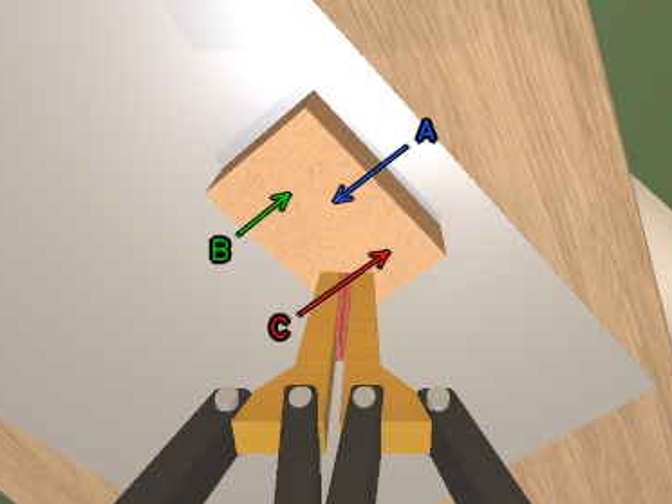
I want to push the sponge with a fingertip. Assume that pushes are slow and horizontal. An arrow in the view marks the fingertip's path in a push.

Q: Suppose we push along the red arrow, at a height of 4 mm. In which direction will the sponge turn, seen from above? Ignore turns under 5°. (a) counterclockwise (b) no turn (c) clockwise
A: a
